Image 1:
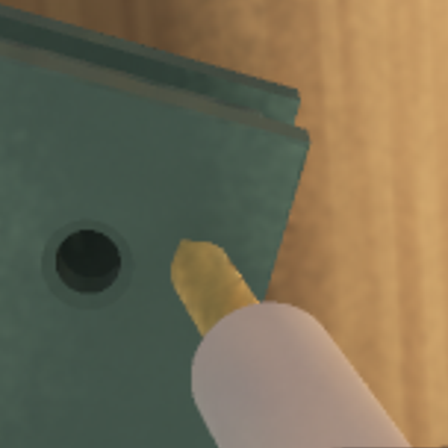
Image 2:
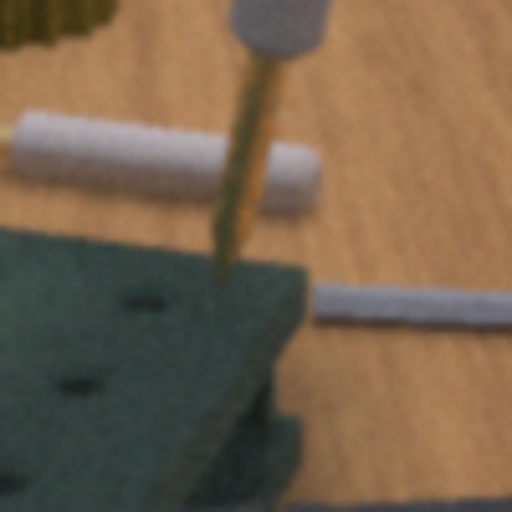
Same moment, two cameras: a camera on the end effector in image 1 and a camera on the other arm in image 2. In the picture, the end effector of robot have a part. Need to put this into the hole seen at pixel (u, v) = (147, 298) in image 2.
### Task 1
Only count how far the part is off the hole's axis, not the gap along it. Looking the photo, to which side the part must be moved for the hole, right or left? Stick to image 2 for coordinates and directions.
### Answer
Left
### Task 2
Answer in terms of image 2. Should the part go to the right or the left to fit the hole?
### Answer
It should go to the left.
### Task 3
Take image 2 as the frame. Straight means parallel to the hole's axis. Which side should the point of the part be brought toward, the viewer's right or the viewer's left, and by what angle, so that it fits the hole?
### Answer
The viewer's right, 10.9°
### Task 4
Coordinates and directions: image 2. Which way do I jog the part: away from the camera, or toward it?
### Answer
toward
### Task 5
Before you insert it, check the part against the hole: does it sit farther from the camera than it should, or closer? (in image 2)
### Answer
Farther
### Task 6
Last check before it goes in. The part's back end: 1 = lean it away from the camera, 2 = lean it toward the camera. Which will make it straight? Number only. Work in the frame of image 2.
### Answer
1
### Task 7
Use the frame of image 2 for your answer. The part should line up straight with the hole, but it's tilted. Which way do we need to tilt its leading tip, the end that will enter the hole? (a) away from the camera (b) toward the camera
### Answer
b
